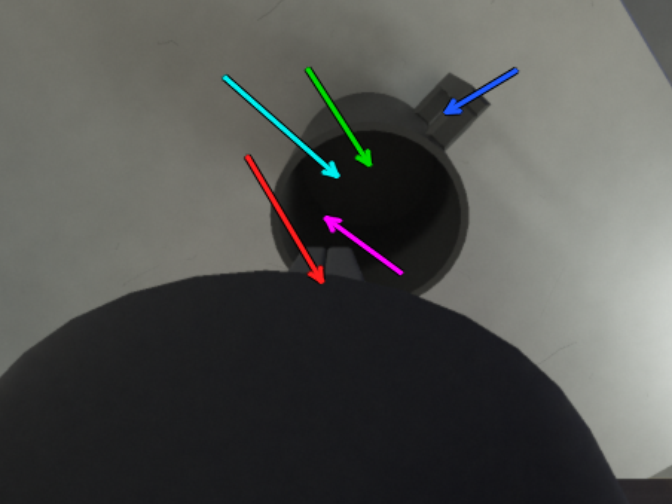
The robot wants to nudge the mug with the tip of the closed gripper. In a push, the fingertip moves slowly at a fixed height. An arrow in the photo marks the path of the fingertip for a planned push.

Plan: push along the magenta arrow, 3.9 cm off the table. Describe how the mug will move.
It slides, and turns clockwise by about 35° (seen from above).
